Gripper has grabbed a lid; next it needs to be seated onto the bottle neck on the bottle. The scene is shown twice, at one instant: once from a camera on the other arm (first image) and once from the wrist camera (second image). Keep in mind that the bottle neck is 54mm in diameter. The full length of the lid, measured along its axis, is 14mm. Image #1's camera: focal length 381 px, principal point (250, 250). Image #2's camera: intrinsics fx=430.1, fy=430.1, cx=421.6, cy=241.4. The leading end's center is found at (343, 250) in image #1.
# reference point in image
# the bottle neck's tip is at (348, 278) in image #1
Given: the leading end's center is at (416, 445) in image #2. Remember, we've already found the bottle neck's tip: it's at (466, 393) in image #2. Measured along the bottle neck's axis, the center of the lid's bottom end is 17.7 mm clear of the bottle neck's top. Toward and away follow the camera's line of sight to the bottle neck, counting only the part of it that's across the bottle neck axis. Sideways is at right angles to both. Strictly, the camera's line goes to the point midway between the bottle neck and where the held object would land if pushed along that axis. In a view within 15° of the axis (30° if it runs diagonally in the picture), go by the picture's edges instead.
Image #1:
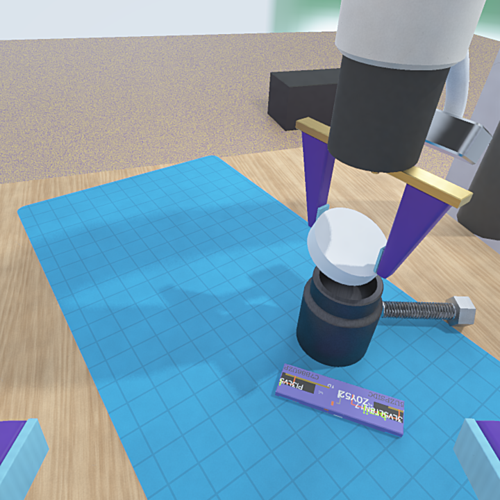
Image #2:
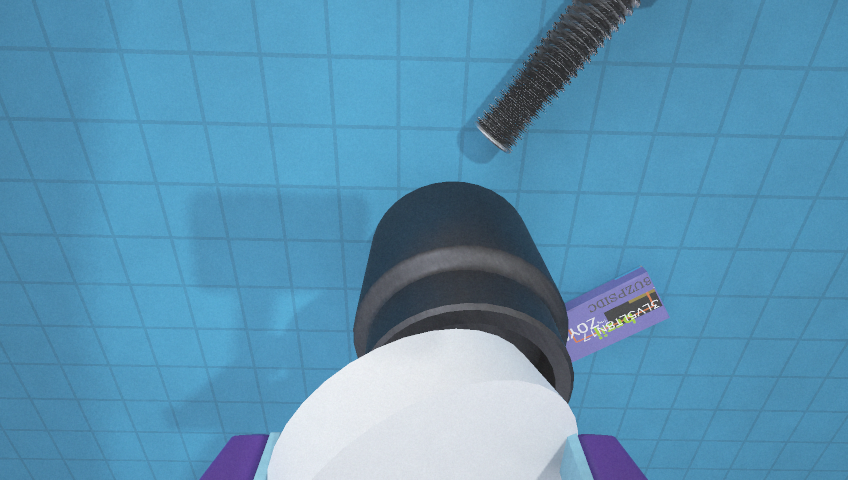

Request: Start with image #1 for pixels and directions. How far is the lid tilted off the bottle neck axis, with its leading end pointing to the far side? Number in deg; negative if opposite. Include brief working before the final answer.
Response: Leading end at (343, 250)
10 mm back along its center line: (349, 243)
If it were straight, that would be at (346, 240)
The difference has a component of 1.5 px to the near side
At about 0.8 px/mm, that's 1.5 / 0.8 = 1.9 mm
Its back end leans asin(1.9 / 10) = 11° that way, so its leading end points to the far side
=> +11

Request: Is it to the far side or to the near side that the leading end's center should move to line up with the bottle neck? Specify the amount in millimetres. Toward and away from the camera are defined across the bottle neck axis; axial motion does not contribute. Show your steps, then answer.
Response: Image #1: leading end at (343, 250), bottle neck at (348, 278)
Image #2: leading end at (416, 445), bottle neck at (466, 393)
Let g be the gap along the axis, d the offset away from image #1's camera, and s the offset to the right in image #1
s ≈ -8.7 mm
In image #1 it looks 19.6 mm out along the axis: 0.75 g + 0.66 d + 0.01 s = 19.6
In image #2 it looks 9.3 mm out along the axis: 0.73 g - 0.62 d - 0.28 s = 9.3
Solving: g = 17.7 mm, d = 9.7 mm
=> 9.7 mm to the near side

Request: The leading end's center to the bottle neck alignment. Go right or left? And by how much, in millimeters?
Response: 8.7 mm right

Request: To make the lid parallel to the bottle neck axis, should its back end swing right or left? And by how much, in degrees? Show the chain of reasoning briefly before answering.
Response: Leading end at (343, 250)
10 mm back along its center line: (349, 243)
If it were straight, that would be at (346, 240)
The difference has a component of 4.4 px right
At about 1.39 px/mm, that's 4.4 / 1.39 = 3.2 mm
Its back end leans asin(3.2 / 10) = 19° that way, so its leading end points left
=> 19° left

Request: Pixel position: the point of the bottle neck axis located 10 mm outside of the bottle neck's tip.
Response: (350, 269)

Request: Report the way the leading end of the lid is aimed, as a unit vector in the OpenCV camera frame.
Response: [-0.27, 0.52, 0.81]

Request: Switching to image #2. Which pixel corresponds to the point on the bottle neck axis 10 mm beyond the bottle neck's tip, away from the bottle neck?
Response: (470, 427)

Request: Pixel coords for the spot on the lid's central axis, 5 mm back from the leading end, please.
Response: (425, 465)

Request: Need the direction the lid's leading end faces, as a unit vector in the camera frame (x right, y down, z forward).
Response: [-0.37, -0.42, 0.83]

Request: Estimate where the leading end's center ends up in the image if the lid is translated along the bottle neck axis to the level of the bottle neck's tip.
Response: (416, 383)

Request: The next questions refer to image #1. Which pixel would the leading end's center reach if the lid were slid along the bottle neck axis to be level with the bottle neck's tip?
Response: (339, 267)
